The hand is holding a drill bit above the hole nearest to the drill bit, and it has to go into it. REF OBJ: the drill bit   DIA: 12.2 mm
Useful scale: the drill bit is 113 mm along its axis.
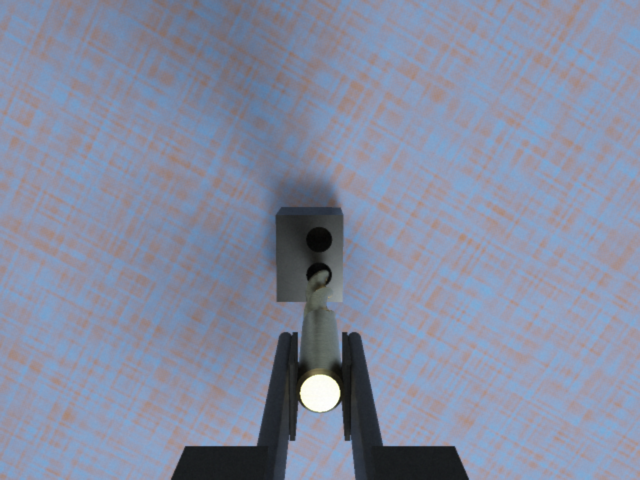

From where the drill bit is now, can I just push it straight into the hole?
Yes. It's lined up and straight, so slide it straight in.
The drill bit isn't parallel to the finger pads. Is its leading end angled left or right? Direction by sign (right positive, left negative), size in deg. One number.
0
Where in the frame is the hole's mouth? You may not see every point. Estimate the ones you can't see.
[319, 274]
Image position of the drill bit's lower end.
[319, 280]
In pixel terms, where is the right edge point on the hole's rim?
[332, 274]
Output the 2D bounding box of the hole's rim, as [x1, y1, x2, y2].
[306, 262, 331, 287]
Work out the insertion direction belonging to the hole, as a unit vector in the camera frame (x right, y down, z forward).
[0.00, -0.17, 0.98]
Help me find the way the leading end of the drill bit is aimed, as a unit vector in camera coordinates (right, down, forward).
[0.00, -0.17, 0.99]
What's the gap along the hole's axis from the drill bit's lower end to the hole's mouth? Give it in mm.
Unclear when looking along the axis: roughly 0 to 22 mm. A side view would help.
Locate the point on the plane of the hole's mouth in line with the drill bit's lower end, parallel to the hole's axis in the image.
[319, 274]
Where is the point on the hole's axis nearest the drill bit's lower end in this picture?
[319, 280]
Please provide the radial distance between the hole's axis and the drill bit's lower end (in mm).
0.2 mm
